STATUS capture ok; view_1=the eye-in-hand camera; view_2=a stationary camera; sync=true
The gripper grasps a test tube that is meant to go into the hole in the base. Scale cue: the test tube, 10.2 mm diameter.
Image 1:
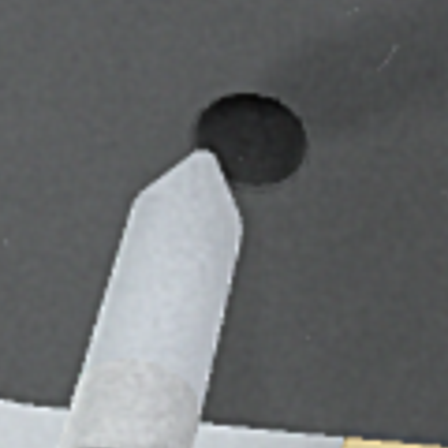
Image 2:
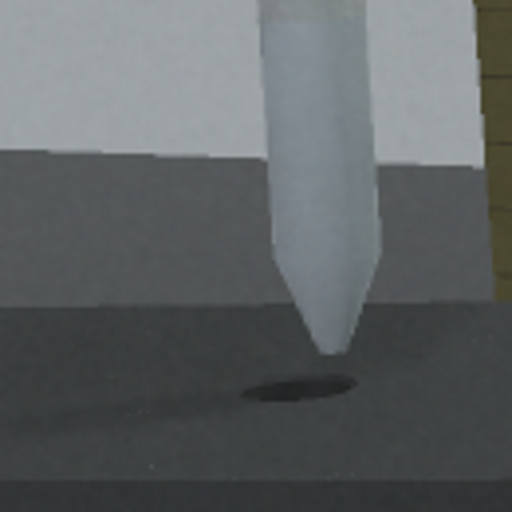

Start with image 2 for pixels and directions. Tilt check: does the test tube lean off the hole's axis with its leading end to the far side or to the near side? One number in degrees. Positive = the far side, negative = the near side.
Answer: -2
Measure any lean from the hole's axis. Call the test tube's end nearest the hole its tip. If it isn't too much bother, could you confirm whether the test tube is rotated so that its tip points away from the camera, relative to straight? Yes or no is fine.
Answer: No
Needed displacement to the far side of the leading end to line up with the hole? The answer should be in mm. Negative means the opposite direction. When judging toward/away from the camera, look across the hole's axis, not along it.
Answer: 1.0
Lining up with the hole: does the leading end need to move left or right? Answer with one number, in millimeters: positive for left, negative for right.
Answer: 3.8
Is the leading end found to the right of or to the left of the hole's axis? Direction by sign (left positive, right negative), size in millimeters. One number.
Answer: -3.8
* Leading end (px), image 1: (203, 161)
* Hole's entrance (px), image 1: (250, 143)
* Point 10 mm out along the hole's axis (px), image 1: (234, 206)
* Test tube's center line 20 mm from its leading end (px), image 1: (164, 306)
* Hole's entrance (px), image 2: (295, 387)
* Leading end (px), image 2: (333, 351)
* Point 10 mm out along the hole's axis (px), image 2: (287, 282)
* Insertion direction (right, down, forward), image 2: [0.08, 1.00, 0.04]
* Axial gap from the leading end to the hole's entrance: 3.4 mm
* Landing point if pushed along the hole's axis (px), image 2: (336, 386)
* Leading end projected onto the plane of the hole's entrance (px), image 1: (209, 140)
